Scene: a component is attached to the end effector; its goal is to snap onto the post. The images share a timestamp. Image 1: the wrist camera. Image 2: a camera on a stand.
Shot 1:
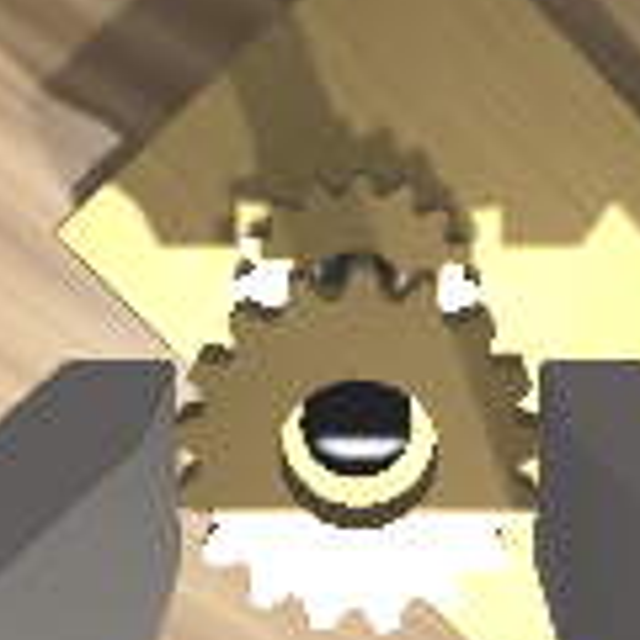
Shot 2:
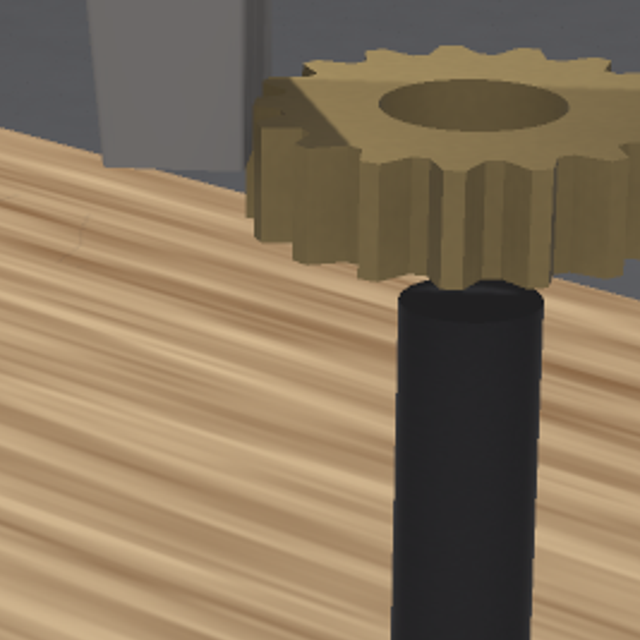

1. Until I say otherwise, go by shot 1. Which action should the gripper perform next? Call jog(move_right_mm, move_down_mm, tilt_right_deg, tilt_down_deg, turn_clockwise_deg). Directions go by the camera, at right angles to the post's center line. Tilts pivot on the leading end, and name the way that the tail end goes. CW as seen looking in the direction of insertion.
jog(-0.2, 0.7, 0, 0, 0)
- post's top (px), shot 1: [356, 424]
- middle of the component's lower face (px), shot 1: [358, 432]
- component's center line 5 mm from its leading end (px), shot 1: [358, 449]
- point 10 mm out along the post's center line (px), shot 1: [356, 456]
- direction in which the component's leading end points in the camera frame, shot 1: [0.00, -0.21, 0.98]
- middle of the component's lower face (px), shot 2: [470, 217]
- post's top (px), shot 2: [471, 299]
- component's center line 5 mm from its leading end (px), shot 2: [472, 138]
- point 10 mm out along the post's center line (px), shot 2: [476, 142]
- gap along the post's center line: 5 mm
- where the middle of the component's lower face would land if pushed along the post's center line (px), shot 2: [467, 302]
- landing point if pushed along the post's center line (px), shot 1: [358, 416]
